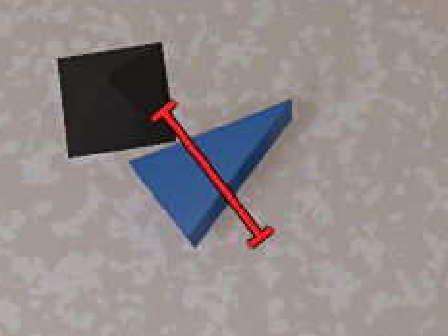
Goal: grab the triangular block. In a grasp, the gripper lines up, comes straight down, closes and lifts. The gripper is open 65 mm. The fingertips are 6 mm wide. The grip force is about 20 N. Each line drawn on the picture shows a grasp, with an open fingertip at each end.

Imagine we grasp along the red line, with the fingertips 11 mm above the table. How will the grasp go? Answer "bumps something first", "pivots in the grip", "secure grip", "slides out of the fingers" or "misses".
secure grip
